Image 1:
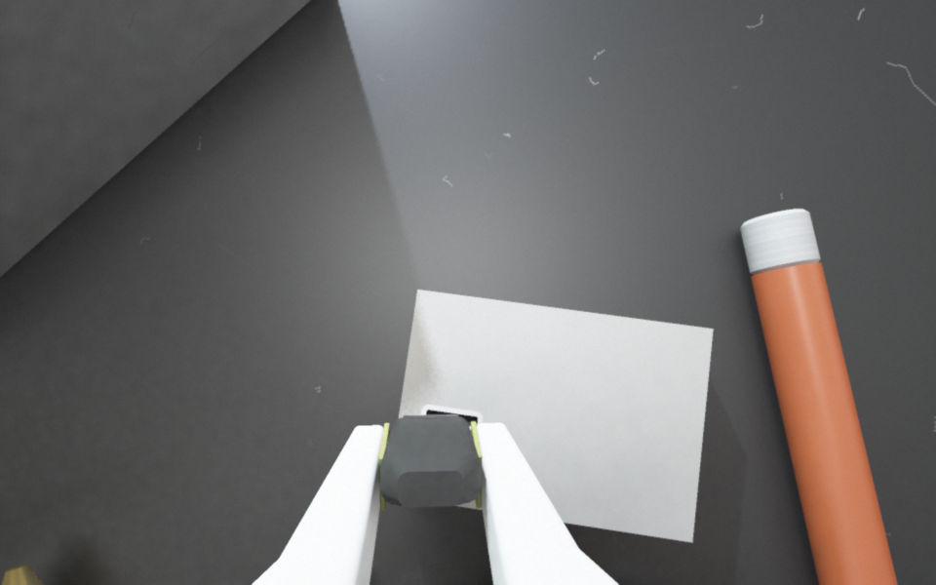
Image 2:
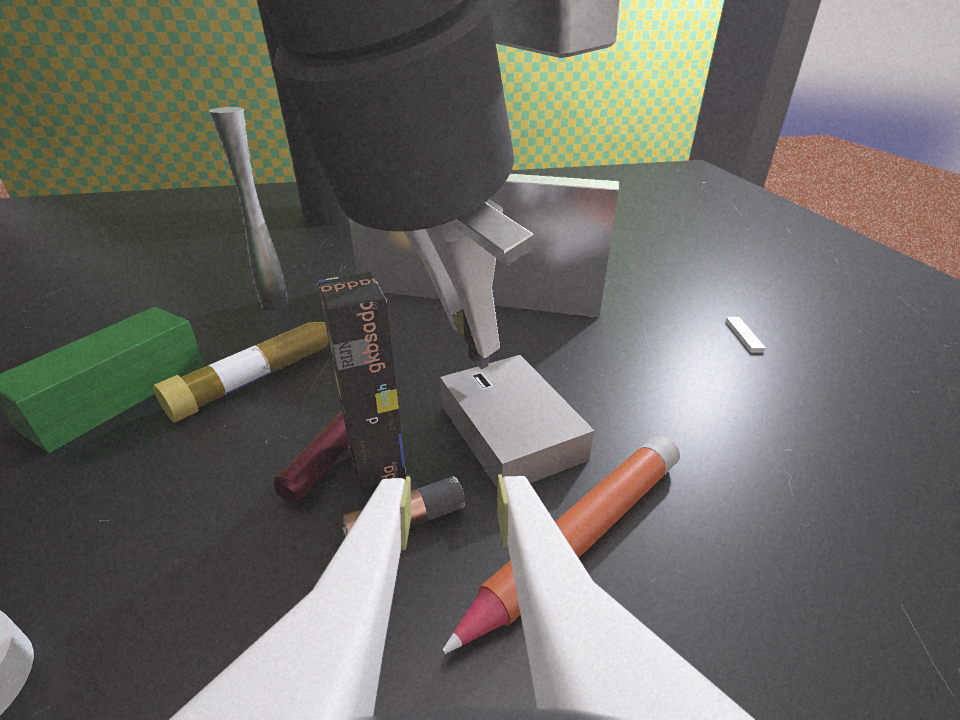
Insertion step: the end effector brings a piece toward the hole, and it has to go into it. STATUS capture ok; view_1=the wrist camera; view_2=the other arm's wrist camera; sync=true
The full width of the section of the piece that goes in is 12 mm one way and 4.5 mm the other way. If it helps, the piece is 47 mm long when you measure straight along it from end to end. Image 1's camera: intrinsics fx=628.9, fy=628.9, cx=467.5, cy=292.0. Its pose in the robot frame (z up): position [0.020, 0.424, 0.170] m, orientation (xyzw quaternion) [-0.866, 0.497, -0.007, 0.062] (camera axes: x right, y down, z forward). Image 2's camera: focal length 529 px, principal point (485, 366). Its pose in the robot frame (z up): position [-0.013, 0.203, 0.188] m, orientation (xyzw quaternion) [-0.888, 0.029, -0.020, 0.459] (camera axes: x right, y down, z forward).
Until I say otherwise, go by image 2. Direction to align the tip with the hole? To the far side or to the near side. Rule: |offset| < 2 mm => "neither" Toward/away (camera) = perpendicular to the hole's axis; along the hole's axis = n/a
Near side
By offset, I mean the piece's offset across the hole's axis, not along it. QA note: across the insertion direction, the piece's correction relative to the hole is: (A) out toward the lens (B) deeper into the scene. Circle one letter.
A
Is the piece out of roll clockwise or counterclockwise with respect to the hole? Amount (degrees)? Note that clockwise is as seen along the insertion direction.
Counterclockwise, 8°
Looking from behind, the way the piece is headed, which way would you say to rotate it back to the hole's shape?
Clockwise.
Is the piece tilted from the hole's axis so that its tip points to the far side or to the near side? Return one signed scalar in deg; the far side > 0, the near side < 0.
9
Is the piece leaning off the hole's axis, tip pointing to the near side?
No
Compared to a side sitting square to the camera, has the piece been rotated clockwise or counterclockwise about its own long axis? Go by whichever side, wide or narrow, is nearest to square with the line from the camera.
Counterclockwise
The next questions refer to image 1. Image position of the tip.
(430, 424)
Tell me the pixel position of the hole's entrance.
(450, 423)
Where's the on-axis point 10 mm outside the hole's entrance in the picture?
(447, 427)
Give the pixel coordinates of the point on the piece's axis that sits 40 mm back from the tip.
(430, 476)
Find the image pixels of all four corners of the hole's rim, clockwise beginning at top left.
(426, 409), (478, 416), (475, 437), (423, 429)
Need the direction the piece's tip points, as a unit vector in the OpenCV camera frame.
[-0.06, 0.01, 1.00]
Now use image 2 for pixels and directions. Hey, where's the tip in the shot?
(478, 361)
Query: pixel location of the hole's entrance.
(481, 380)
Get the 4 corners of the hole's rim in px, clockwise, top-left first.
(472, 375), (480, 373), (491, 385), (482, 388)
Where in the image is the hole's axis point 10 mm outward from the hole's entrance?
(481, 365)
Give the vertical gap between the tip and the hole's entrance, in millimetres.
9.7 mm
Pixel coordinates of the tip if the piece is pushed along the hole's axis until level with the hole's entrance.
(478, 376)
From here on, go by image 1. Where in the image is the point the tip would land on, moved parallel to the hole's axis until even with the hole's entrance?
(434, 421)
